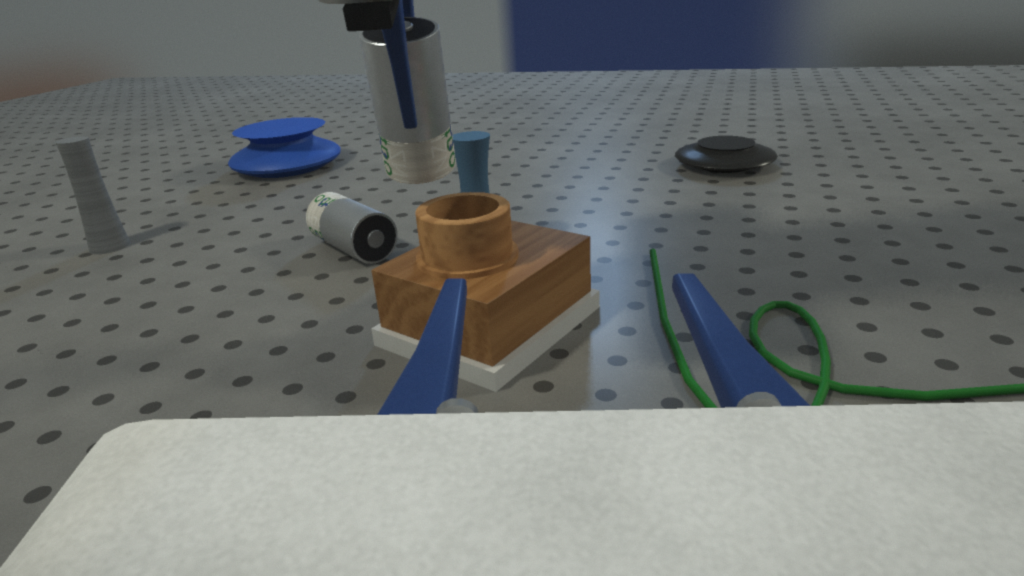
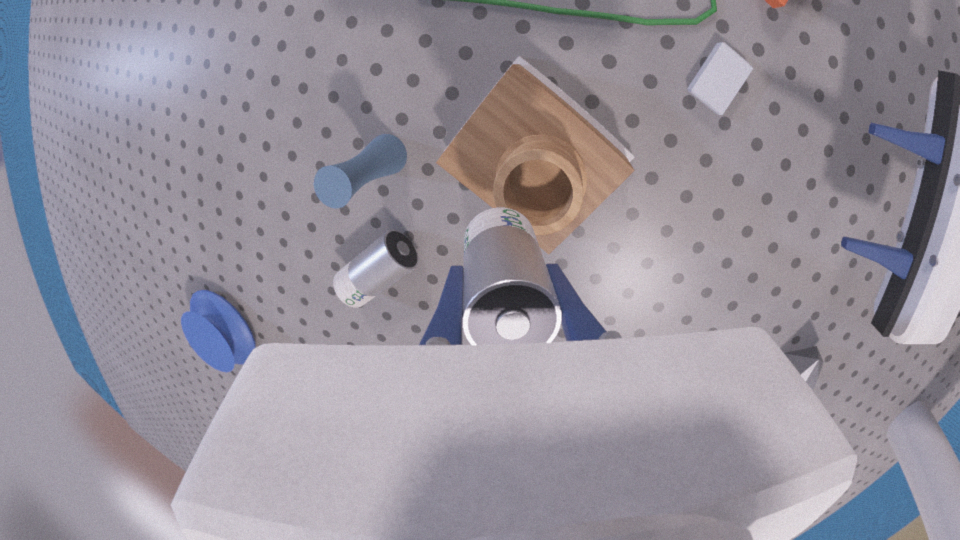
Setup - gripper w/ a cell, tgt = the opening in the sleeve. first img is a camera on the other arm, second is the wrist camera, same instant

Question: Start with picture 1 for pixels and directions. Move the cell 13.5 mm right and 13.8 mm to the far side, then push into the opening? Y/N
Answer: No. That move goes the wrong way. Tilt the cell's rear end 13.3 deg to the far side, pivoting on its tip. Move the cell 13.5 mm right and 13.8 mm to the near side. Then slide it straight in.
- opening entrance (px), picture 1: (462, 206)
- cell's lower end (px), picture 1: (420, 166)
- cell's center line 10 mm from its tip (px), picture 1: (416, 142)
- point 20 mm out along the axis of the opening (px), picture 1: (457, 152)
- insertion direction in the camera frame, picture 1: [0.06, 0.90, 0.44]
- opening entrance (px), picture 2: (537, 193)
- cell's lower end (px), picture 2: (499, 240)
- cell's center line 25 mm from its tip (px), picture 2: (505, 274)
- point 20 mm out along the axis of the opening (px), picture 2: (533, 212)
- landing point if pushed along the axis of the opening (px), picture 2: (504, 227)
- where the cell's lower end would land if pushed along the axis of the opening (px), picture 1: (424, 198)
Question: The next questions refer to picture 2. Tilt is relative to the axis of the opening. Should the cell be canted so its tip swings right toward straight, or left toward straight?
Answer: Right
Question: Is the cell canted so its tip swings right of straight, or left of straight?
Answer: Left
